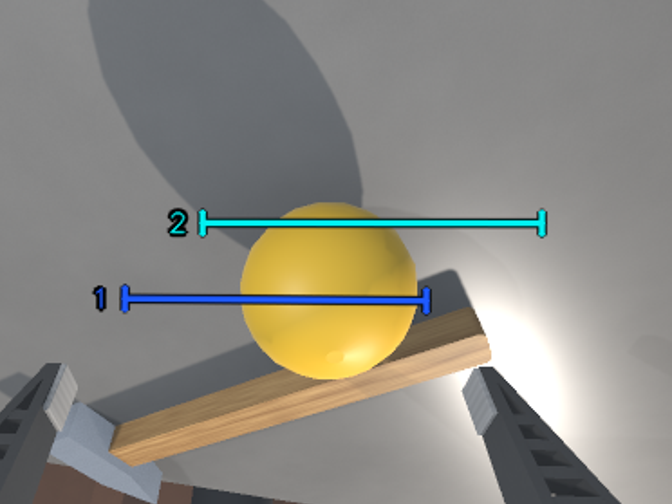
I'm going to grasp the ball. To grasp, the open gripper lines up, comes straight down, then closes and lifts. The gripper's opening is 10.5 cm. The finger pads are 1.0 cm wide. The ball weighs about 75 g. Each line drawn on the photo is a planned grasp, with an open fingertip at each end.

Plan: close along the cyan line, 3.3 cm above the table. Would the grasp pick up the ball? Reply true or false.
false
